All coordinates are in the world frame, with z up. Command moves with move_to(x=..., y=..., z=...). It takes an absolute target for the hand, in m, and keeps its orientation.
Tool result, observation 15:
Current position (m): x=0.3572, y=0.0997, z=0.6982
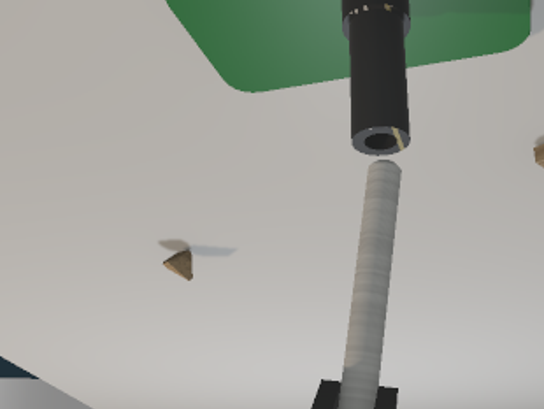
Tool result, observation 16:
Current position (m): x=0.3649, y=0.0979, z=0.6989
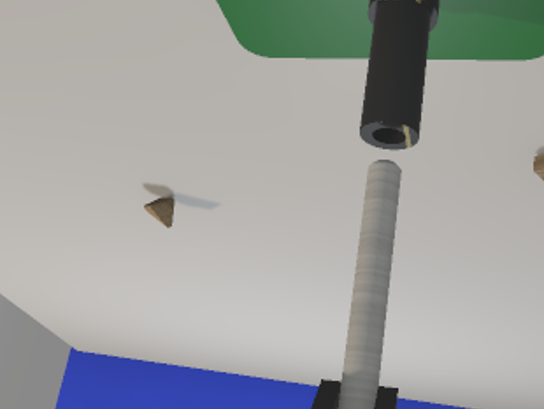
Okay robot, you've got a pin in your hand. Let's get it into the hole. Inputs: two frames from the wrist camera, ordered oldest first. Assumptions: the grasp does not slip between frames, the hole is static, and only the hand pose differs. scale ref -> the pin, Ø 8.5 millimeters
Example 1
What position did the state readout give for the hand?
x=0.3649, y=0.0979, z=0.6989
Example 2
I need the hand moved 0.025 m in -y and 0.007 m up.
move_to(x=0.3649, y=0.0729, z=0.7059)
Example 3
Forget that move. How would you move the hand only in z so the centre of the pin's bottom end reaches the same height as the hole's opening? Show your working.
Now at x=0.3649, y=0.0979, z=0.6989
Move by x=0.0000, y=0.0000, z=-0.0079
x: 0.3649 + 0.0000 = 0.3649
y: 0.0979 + 0.0000 = 0.0979
z: 0.6989 - 0.0079 = 0.6910
=> move_to(x=0.3649, y=0.0979, z=0.6910)
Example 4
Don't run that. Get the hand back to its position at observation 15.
move_to(x=0.3572, y=0.0997, z=0.6982)
